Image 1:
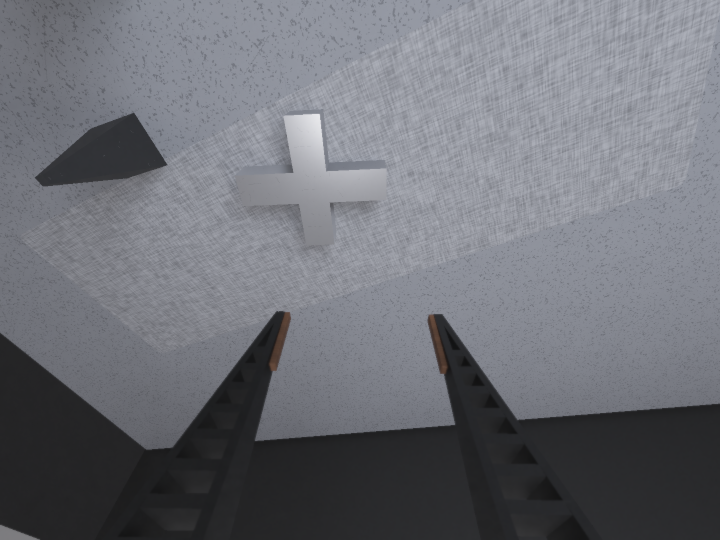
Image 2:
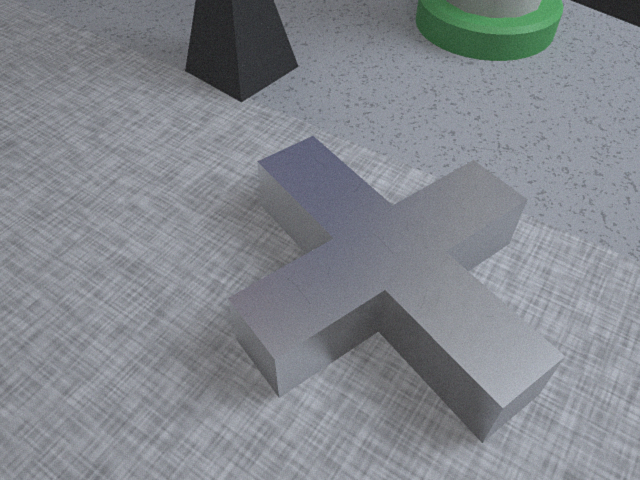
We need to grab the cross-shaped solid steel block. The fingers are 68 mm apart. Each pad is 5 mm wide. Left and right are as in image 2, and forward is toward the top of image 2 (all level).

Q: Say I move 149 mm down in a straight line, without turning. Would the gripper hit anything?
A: No
